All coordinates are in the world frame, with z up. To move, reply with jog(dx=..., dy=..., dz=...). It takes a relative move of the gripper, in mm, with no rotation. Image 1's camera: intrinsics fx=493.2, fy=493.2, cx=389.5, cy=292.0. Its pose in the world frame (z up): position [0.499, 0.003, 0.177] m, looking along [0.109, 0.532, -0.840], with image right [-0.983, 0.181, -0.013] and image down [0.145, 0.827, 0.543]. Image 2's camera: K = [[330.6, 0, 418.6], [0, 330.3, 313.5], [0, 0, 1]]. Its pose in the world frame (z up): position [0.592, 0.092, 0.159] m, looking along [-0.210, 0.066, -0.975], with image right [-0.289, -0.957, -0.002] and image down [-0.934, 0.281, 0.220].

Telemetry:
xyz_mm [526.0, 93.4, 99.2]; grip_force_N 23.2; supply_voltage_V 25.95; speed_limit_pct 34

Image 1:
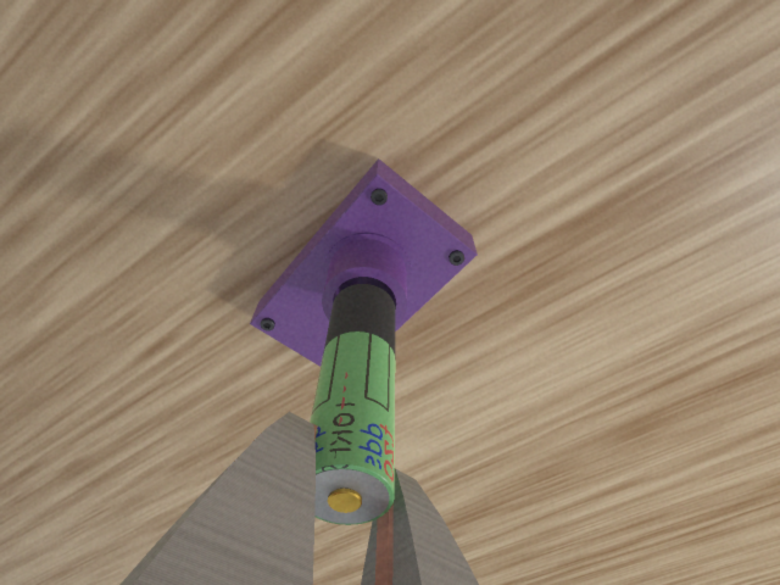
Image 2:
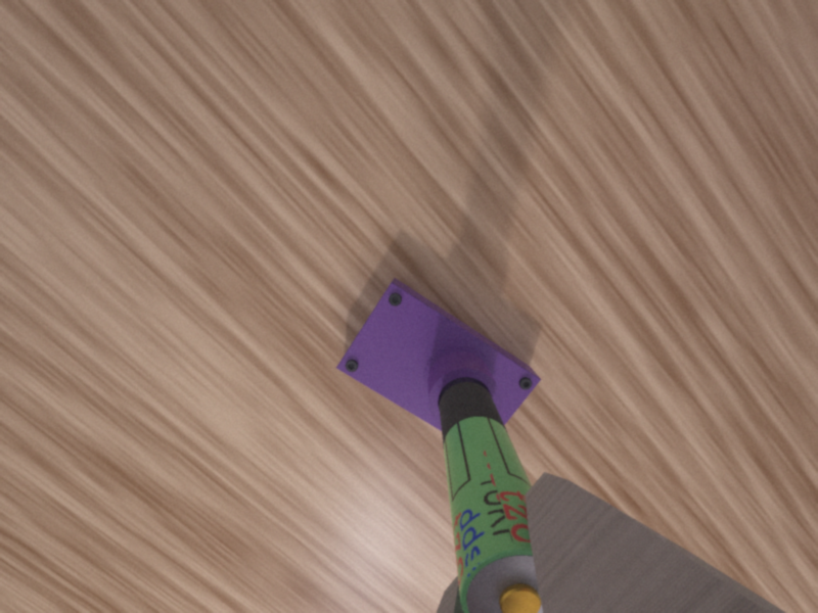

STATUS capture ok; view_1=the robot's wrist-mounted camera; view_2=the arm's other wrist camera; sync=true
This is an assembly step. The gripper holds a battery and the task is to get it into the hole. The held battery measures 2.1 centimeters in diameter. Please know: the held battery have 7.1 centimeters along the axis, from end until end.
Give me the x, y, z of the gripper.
[526.0, 93.4, 99.2]
